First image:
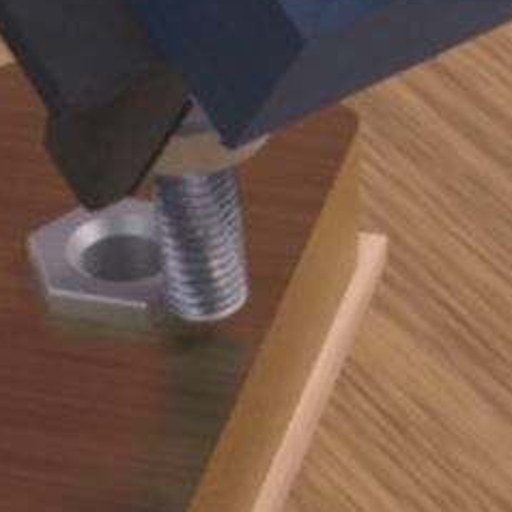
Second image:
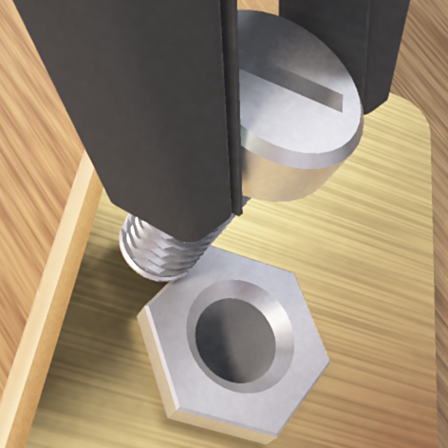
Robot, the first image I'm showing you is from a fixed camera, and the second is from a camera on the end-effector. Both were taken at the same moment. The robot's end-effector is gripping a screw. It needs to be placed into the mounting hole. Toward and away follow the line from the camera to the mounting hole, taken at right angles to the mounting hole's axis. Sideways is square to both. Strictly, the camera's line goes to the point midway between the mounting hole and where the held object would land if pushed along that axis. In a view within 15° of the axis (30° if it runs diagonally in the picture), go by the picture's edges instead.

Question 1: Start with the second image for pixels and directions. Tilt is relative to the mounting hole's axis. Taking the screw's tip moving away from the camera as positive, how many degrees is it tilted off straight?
-5°

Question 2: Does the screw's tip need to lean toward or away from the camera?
It needs to lean away from the camera.

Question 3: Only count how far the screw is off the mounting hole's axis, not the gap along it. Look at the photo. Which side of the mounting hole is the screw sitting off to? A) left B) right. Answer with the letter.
A

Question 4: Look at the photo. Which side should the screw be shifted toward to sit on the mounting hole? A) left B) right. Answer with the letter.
B

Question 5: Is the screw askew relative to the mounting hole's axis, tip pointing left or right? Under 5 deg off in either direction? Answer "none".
none

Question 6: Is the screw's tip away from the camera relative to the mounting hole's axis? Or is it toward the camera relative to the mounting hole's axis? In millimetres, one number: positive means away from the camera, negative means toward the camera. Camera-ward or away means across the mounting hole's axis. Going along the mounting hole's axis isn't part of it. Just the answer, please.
1.2

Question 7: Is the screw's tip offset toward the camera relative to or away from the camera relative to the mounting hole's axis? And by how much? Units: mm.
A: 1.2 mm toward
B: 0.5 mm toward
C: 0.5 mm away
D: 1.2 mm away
D
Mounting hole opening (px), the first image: (123, 248)
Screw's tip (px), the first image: (205, 296)
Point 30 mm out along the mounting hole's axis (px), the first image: (117, 74)
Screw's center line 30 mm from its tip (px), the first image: (189, 127)
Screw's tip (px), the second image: (157, 245)
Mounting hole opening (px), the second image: (241, 334)
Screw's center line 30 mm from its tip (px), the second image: (249, 121)
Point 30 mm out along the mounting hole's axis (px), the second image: (343, 238)
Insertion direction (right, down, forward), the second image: [-0.42, 0.57, 0.71]
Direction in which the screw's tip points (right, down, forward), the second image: [-0.46, 0.60, 0.65]
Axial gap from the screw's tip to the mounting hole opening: 0.6 mm
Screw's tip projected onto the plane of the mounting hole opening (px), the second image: (155, 247)
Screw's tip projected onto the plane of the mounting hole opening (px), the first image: (205, 299)
